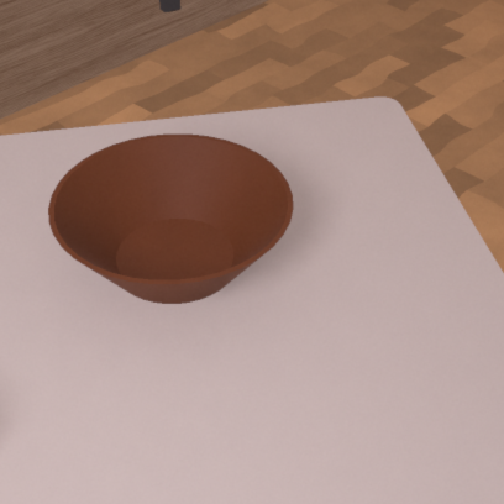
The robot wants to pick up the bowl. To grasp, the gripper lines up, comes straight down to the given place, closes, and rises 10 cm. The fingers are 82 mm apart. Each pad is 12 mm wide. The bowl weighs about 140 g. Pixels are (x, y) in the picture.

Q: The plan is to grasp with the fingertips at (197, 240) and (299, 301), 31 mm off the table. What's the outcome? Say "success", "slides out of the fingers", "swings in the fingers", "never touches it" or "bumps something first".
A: swings in the fingers
